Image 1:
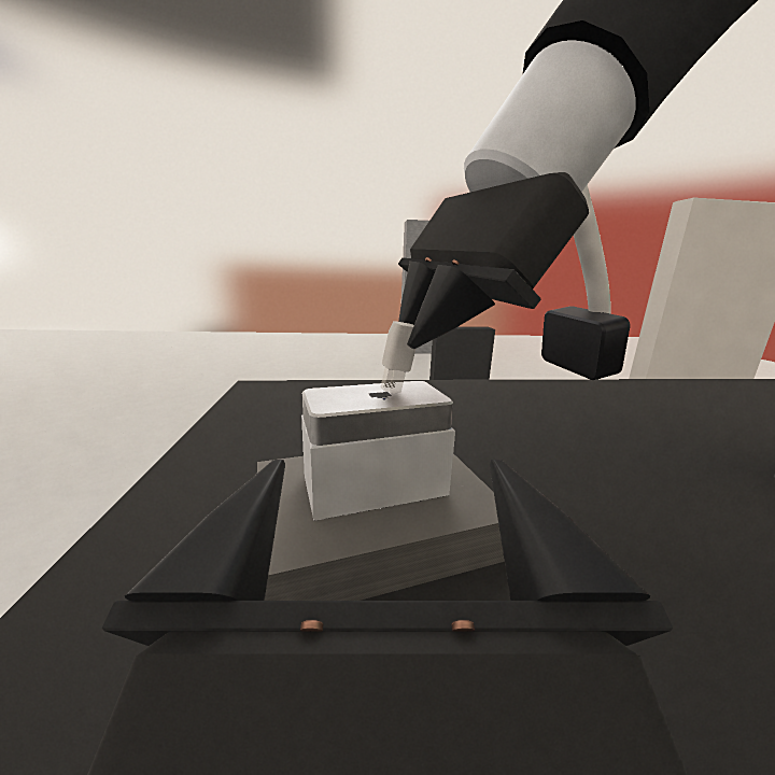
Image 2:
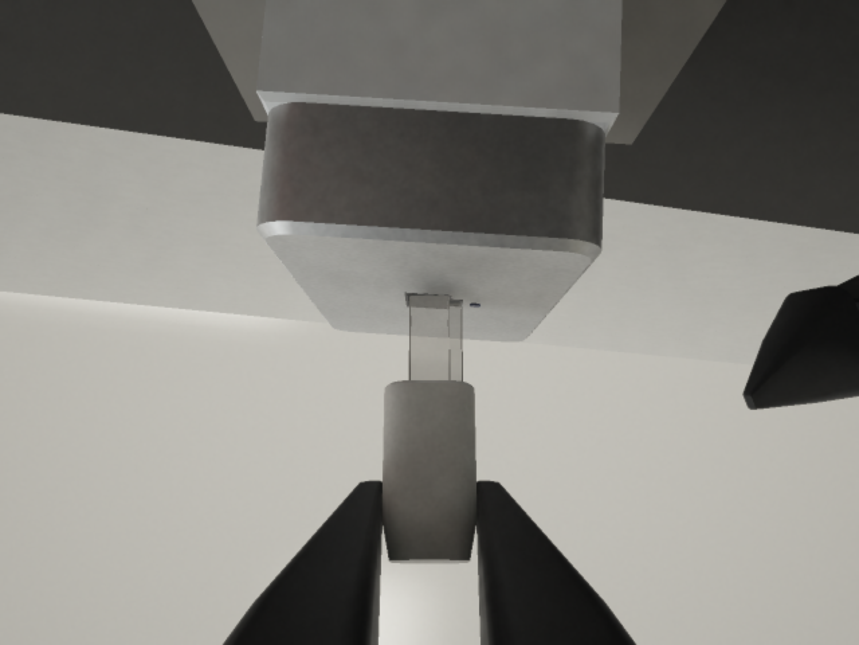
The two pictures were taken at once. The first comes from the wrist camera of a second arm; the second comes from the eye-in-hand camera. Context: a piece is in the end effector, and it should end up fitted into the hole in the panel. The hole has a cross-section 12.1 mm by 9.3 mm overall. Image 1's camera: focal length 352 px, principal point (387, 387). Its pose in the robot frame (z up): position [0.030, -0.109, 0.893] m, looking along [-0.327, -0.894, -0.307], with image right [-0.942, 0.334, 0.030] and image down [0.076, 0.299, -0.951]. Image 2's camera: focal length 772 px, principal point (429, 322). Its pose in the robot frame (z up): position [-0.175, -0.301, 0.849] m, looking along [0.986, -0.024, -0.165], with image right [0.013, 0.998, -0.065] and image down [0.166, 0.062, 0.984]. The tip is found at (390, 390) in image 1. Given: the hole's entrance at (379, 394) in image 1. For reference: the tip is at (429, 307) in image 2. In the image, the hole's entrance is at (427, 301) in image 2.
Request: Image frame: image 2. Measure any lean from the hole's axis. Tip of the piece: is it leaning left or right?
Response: Left.

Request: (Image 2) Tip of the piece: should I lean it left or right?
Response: Right.

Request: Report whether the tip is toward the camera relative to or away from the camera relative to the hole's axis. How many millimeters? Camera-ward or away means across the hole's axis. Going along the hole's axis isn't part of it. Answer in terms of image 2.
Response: Toward, 6.9 mm

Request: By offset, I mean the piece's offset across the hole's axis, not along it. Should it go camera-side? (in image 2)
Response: No.

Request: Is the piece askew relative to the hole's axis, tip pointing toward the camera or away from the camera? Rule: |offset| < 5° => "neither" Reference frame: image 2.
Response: Away

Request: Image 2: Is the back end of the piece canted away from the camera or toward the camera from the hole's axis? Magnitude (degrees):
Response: Toward, 10°
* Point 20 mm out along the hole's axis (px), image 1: (380, 363)
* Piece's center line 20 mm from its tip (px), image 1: (397, 359)
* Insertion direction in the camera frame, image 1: [-0.03, 0.95, 0.31]
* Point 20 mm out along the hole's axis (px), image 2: (420, 411)
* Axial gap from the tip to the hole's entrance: 2.4 mm
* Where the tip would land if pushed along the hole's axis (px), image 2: (430, 293)
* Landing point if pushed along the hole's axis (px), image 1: (390, 393)

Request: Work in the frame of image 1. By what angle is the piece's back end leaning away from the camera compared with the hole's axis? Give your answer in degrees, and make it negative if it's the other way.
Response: 0
